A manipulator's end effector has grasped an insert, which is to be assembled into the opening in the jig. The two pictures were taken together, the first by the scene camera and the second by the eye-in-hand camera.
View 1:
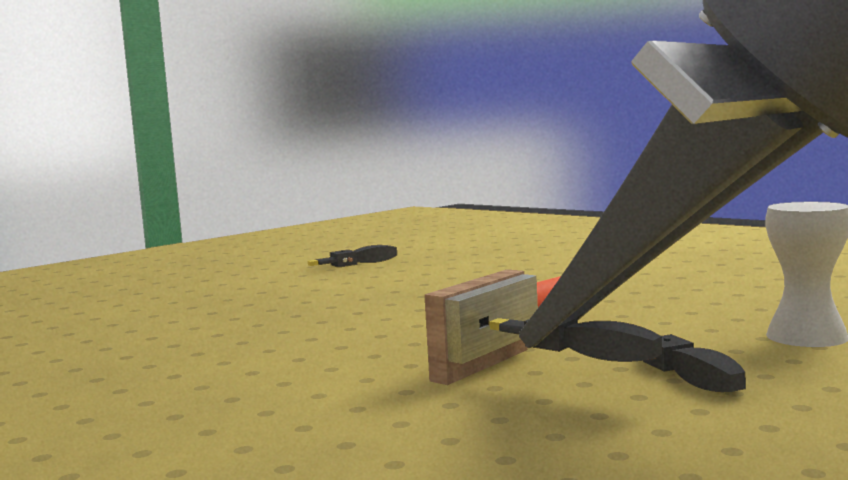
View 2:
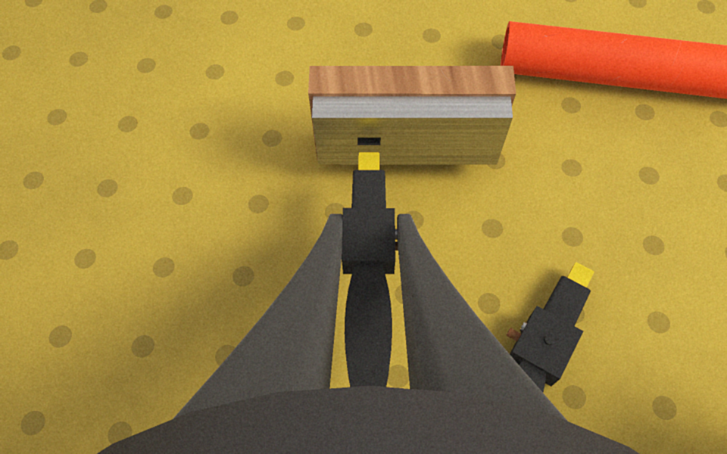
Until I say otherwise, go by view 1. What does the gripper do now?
It's lined up and straight, so guide it straight in.
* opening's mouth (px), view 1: [484, 322]
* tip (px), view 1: [493, 323]
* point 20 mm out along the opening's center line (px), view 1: [535, 329]
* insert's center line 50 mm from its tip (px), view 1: [633, 343]
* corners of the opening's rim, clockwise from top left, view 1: [479, 319], [488, 316], [488, 324], [480, 328]
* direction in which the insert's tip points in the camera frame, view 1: [-0.76, -0.05, 0.65]
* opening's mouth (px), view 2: [369, 141]
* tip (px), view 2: [369, 155]
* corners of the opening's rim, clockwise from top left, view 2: [358, 138], [379, 138], [379, 144], [358, 144]
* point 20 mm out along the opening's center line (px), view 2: [368, 216]
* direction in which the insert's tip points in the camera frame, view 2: [0.01, -0.91, 0.42]
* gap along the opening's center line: 3.9 mm
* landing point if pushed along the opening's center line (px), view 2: [369, 141]
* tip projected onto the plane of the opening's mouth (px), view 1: [484, 322]
